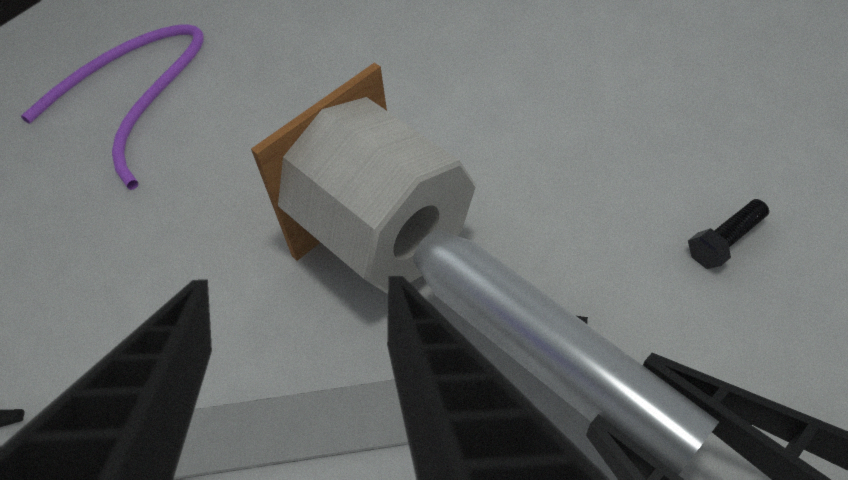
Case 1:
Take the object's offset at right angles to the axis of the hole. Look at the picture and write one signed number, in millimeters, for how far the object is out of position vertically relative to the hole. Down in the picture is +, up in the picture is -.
+2 mm
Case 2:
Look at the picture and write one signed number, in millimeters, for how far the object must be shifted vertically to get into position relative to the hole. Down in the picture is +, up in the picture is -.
-2 mm
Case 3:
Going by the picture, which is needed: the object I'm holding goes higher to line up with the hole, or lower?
higher
